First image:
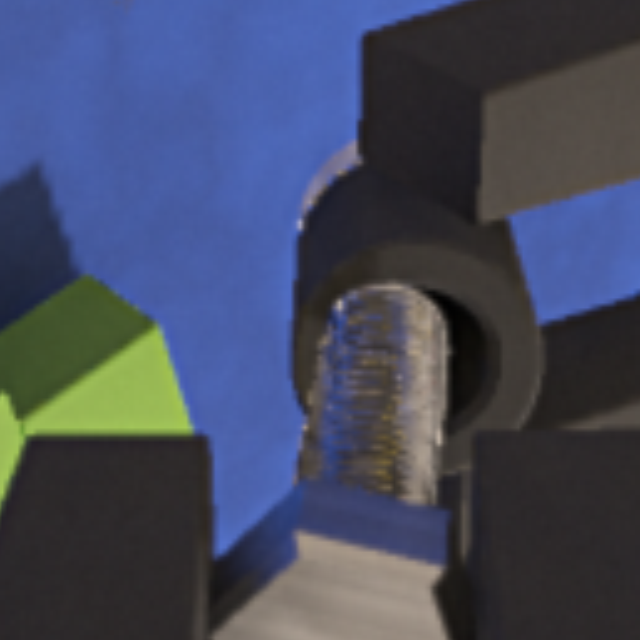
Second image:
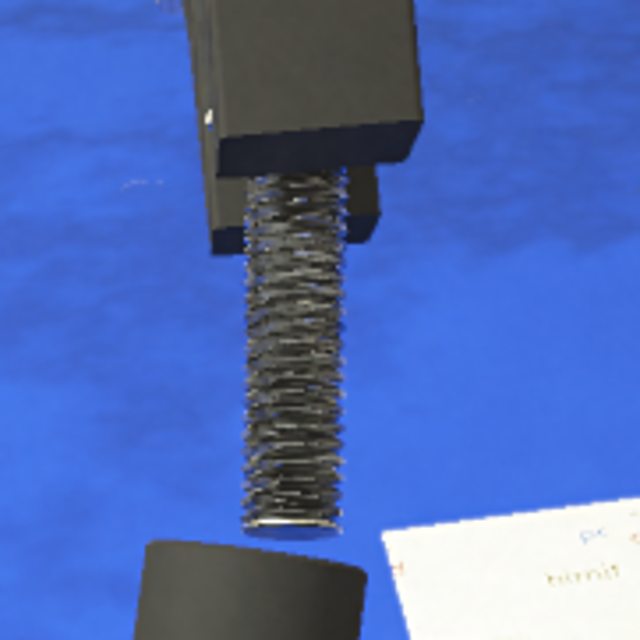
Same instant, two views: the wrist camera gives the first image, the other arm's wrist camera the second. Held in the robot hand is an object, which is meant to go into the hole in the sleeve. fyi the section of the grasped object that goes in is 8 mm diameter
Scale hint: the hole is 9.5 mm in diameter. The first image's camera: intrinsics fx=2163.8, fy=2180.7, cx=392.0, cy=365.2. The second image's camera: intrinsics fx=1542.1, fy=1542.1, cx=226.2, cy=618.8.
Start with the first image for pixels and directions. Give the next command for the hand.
Swing the object's back end 5° right and 6° towards the camera, pivoting on its tip. Shift the object 1.8 mm right and 2.6 mm away from the camera. Then guide it straight in.
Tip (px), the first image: (386, 337)
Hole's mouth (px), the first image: (417, 362)
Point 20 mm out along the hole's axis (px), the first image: (429, 481)
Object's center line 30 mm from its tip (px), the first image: (349, 590)
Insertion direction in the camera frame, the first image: [-0.03, -0.33, 0.94]
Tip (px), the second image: (291, 533)
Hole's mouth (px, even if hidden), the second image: (257, 555)
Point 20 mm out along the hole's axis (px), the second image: (293, 286)
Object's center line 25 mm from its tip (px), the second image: (296, 209)
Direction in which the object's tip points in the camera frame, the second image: [-0.02, 0.99, -0.10]
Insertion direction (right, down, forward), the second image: [-0.14, 0.99, -0.02]
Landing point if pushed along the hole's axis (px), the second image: (288, 561)
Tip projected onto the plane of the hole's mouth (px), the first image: (385, 326)

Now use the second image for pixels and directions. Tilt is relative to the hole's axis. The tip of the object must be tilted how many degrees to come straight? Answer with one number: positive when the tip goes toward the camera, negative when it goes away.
-5°

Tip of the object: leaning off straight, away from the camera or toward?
Toward
